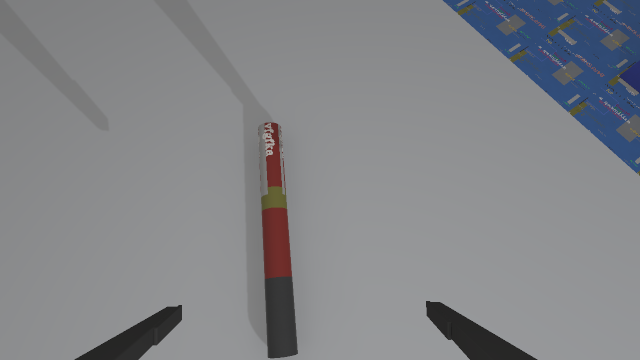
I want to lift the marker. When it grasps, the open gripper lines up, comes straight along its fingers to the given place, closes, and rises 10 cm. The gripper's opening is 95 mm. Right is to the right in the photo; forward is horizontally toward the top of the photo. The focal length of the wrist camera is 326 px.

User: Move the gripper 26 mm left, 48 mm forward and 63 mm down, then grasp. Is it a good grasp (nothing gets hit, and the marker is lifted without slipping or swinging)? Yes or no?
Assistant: Yes

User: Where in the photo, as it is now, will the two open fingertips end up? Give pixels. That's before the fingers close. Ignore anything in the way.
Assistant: [190, 226] and [343, 224]

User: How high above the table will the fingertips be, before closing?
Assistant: 6 mm

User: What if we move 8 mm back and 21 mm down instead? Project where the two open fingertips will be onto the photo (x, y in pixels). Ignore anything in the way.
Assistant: [197, 330] and [412, 326]

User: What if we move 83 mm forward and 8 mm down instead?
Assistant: [214, 133] and [401, 132]
